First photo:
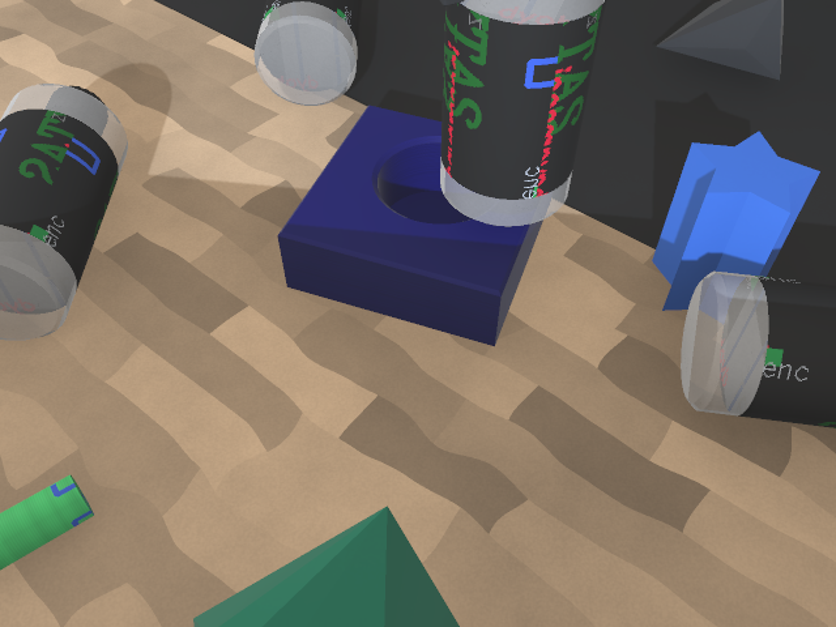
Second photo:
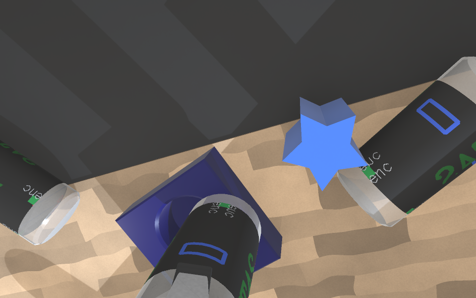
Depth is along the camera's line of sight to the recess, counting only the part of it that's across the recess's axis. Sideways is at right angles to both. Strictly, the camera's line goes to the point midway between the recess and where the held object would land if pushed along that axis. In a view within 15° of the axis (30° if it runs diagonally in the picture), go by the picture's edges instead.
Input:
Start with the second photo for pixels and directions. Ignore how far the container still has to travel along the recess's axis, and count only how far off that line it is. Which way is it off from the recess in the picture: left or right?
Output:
Right
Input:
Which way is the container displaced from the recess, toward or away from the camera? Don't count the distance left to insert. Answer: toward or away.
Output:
toward
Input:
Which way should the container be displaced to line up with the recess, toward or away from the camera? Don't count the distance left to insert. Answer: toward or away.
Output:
away
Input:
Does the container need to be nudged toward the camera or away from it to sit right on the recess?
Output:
Away from it
